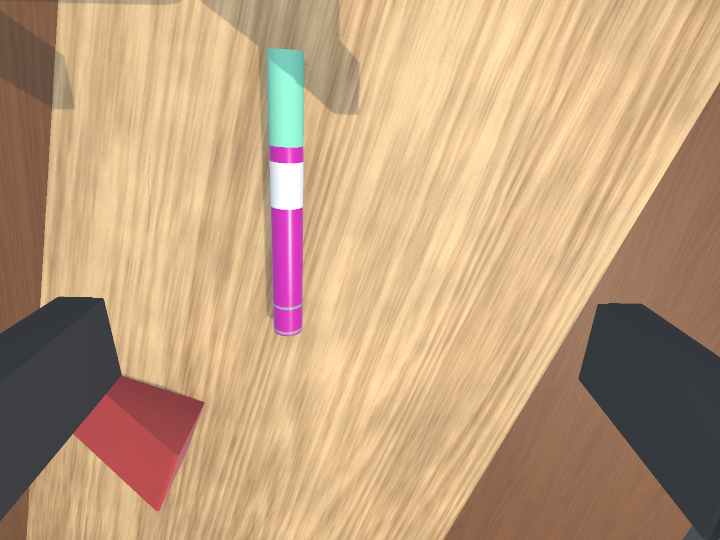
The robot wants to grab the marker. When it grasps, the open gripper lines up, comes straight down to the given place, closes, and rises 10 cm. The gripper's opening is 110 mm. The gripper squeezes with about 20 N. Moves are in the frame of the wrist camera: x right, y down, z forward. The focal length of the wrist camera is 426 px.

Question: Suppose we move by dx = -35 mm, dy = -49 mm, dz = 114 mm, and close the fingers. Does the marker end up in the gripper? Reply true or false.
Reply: true

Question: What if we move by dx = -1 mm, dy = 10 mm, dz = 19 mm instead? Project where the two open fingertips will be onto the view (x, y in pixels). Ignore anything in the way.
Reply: (151, 363) and (546, 366)

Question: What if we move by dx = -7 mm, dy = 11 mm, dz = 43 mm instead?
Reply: (169, 349) and (499, 353)

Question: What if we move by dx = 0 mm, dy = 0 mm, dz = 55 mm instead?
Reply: (202, 313) and (506, 316)

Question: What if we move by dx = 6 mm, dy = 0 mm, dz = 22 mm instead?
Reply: (181, 325) and (568, 329)
